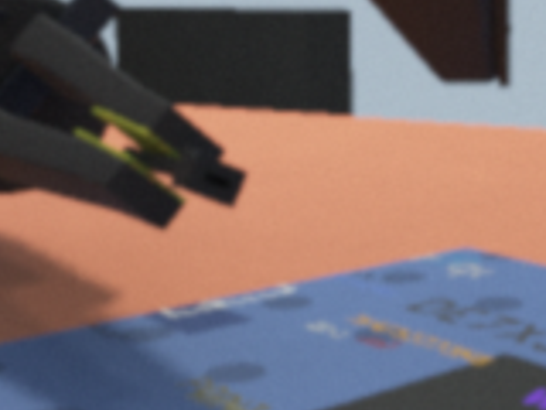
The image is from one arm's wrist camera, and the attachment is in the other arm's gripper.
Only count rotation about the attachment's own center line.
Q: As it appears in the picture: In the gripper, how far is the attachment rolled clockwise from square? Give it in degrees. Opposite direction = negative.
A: -15

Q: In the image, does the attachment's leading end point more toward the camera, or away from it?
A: toward
